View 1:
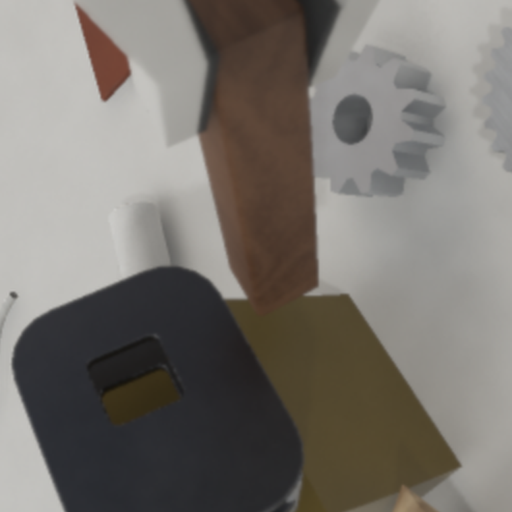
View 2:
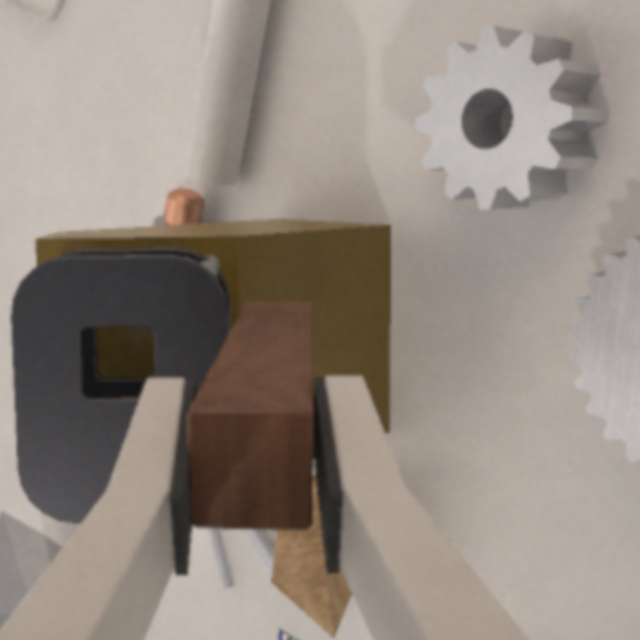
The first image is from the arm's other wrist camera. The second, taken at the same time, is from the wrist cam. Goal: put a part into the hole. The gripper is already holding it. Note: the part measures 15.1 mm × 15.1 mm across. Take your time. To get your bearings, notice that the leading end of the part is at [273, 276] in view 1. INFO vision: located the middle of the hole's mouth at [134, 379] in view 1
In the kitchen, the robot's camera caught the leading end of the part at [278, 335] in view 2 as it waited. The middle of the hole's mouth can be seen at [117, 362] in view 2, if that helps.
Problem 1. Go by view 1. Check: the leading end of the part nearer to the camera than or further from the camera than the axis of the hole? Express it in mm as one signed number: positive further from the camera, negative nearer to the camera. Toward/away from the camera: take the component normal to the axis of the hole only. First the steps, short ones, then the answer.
View 1: tip at [273, 276], hole at [134, 379]
View 2: tip at [278, 335], hole at [117, 362]
Let g be the gap along the axis, d the offset away from view 1's camera, and s the offset to the right in view 1
s ≈ 32.5 mm
In view 1 it looks 10.2 mm out along the axis: 0.41 g + 0.89 d - 0.21 s = 10.2
In view 2 it looks -24.8 mm out along the axis: 0.28 g - 0.91 d - 0.31 s = -24.8
Solving: g = 3.8 mm, d = 17.4 mm
=> 17.4
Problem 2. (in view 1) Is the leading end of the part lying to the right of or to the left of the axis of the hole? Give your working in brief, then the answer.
Tip at [273, 276], hole at [134, 379]
Gap along the axis ≈ 4.0 mm
Pushed straight in, it lands at [273, 285]
Its miss has a component of 152.3 px to the right
Scale that way ≈ 4.68 px/mm
Offset = 152.3 / 4.68 = 32.5 mm
=> right
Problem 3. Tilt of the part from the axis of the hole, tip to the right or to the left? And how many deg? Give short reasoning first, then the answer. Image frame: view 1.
Tip at [273, 276]
50 mm back along its center line: [253, 135]
If it were straight, that would be at [273, 126]
The difference has a component of 21.5 px to the left
At about 5.96 px/mm, that's 21.5 / 5.96 = 3.6 mm
Its rear end leans asin(3.6 / 50) = 4° that way, so its tip points to the right
=> right, 4 degrees
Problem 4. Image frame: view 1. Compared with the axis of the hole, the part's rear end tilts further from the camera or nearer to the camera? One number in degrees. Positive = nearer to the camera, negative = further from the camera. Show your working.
If it were straight, the part would be seen about 30° from end-on
It's seen about 28° from end-on
Its rear end leans 30 - 28 = 2° nearer to the camera, so its tip points further from the camera
=> 2
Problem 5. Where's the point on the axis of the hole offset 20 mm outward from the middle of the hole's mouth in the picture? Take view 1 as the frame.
[119, 338]
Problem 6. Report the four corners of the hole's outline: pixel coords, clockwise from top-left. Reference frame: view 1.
[83, 362], [155, 331], [187, 395], [112, 428]
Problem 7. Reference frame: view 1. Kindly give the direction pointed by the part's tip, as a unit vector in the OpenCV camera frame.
[0.20, 0.65, 0.73]
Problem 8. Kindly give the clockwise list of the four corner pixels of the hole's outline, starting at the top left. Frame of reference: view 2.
[79, 326], [153, 326], [155, 398], [82, 399]
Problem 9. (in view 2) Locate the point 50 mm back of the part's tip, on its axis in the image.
[265, 398]
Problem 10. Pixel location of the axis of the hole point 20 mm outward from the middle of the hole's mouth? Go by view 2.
[100, 386]
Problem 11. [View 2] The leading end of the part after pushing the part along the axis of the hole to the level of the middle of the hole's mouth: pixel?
[278, 331]
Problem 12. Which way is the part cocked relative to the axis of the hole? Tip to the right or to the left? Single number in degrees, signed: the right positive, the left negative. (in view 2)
4
